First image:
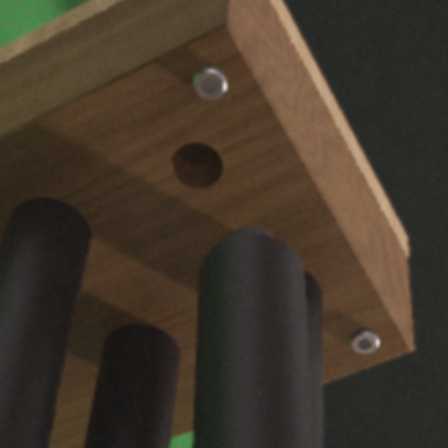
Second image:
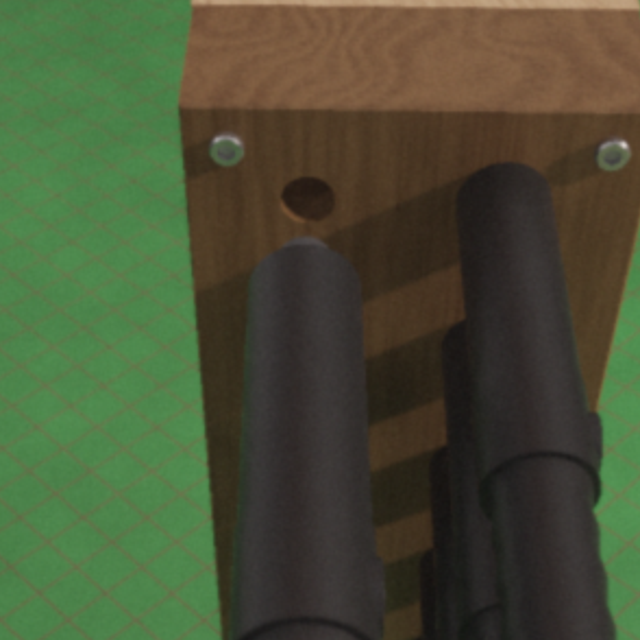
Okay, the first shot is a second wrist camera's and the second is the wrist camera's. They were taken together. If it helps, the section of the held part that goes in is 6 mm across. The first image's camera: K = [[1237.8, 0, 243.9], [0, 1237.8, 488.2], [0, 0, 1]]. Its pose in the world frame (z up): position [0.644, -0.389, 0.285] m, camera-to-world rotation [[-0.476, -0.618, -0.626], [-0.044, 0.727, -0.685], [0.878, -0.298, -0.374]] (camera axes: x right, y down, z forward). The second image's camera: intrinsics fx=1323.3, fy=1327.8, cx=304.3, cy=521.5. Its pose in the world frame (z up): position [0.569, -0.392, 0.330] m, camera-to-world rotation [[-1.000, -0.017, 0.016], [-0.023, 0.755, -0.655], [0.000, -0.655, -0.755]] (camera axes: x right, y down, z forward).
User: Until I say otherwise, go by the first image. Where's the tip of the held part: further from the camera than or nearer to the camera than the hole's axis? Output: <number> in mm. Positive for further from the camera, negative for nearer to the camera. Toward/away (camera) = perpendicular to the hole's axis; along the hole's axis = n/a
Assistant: -4.9

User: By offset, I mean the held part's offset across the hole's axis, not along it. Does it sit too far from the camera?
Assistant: No.

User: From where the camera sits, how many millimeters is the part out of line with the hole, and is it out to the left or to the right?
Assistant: 7.6 mm, to the right

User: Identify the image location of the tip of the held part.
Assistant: (251, 247)

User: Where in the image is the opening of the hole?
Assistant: (196, 166)

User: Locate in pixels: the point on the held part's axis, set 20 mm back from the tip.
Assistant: (252, 362)

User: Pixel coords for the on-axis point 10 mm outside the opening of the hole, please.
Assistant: (191, 210)

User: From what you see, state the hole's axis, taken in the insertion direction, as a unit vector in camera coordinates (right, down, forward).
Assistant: [0.04, -0.73, 0.68]

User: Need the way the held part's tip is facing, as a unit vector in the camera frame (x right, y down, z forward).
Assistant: [0.00, -0.73, 0.68]

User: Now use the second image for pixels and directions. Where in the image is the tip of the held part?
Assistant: (304, 259)

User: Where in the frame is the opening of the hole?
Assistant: (307, 200)

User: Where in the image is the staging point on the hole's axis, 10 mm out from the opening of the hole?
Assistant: (306, 250)

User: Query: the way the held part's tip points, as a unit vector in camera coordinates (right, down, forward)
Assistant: [0.00, -0.73, 0.68]

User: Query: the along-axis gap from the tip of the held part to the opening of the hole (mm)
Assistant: 23.2

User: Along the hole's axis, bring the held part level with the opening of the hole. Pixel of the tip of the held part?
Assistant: (309, 136)

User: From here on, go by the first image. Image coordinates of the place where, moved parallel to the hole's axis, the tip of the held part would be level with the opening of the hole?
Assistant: (258, 138)

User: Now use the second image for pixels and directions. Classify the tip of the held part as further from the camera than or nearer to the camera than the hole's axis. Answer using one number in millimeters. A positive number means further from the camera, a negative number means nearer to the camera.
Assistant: -9.0

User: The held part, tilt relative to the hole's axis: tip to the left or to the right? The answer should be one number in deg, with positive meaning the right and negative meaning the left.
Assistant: -1

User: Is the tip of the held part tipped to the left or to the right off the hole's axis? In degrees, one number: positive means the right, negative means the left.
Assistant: -1
